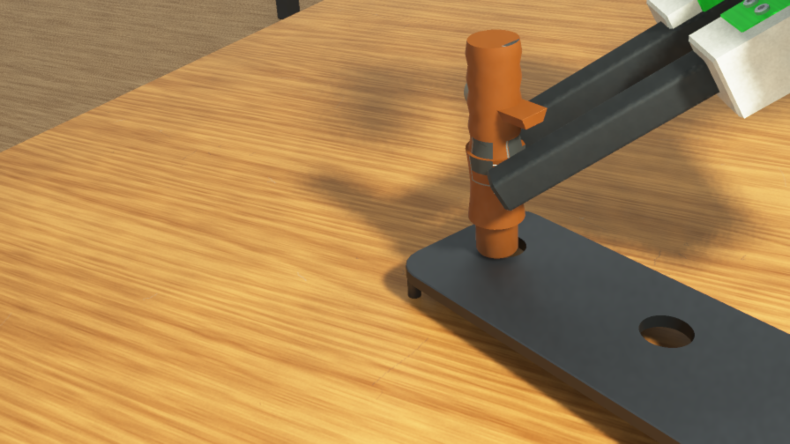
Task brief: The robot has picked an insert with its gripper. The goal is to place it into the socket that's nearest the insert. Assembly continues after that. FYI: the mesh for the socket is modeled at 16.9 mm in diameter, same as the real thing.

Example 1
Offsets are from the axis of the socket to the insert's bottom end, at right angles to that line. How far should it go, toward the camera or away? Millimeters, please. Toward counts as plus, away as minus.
-4.2 mm

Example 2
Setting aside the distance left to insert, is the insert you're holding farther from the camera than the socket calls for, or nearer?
Nearer

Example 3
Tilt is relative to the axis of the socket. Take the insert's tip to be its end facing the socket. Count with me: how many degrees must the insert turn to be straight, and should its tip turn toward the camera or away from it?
3 degrees, toward the camera.

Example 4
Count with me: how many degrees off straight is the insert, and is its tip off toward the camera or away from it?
3 degrees, away from the camera.

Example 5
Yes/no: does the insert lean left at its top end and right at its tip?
yes

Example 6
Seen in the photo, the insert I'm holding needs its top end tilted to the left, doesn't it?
No

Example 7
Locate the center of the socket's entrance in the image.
(503, 245)

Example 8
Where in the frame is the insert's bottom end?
(497, 247)

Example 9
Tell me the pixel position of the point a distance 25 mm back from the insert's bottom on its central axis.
(496, 188)

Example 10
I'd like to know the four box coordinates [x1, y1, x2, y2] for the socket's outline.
[481, 234, 526, 257]

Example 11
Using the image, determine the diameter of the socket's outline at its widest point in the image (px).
45

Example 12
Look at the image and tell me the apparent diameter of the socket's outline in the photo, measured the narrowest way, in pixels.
23

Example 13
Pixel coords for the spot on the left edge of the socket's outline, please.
(481, 244)

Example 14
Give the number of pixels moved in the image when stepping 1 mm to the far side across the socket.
1.4

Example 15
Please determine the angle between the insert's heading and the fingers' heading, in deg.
62

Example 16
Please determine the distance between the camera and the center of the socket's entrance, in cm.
31.6 cm

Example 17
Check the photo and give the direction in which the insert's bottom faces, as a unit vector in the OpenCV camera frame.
[0.08, 0.84, 0.53]

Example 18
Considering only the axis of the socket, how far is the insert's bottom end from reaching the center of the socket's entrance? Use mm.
1.8 mm

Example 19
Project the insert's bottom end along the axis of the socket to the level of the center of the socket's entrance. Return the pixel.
(497, 251)

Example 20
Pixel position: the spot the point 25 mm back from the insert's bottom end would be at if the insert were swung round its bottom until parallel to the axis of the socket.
(498, 186)
